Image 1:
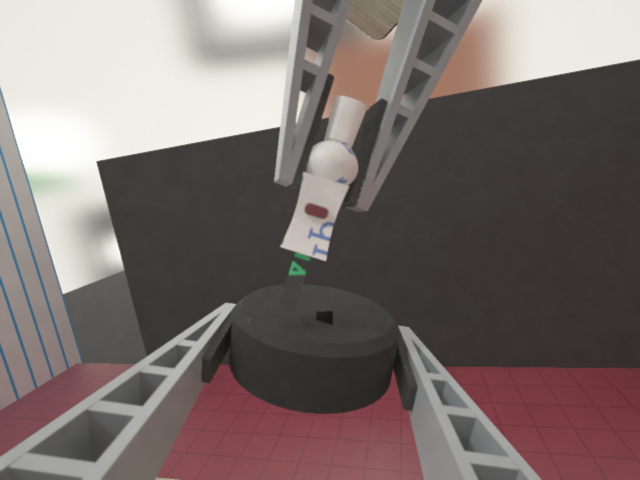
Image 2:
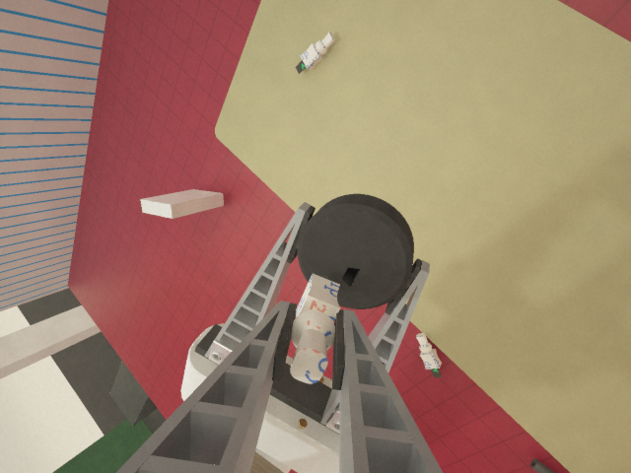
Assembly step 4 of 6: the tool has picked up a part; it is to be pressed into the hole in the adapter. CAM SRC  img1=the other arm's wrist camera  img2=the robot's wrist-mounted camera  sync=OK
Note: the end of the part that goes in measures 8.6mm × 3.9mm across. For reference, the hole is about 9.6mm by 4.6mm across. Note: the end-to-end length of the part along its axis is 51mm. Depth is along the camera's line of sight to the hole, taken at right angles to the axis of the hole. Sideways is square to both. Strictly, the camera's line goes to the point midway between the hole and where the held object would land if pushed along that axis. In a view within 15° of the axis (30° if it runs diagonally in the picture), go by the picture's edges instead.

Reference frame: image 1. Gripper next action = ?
Swing the part's back end 10 degrees to the left and 11 degrees toward the viewer, pivoting on its tip. Shift the part 9.6 mm to the right and 6.3 mm away from the viewer. Then push it straight in.
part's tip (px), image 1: x=288, y=303
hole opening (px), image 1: x=324, y=316
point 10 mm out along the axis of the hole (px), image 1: x=329, y=280
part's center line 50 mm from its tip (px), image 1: x=348, y=110
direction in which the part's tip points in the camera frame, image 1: [-0.30, 0.95, -0.03]
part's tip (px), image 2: x=319, y=283
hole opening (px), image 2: x=349, y=275
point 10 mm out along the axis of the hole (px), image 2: x=344, y=288
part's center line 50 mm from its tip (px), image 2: x=309, y=364
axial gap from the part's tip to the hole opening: 4.8 mm
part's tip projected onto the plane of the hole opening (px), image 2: x=322, y=277
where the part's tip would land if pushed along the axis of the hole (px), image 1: x=286, y=322
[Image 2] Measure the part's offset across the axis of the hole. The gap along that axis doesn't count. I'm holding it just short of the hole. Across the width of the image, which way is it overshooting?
To the left.
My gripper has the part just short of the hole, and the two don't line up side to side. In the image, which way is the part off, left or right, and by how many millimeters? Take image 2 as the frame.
Left, 9.3 mm
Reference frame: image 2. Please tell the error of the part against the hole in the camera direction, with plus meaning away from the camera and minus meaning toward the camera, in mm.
+6.6 mm
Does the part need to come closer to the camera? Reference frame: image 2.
Yes.
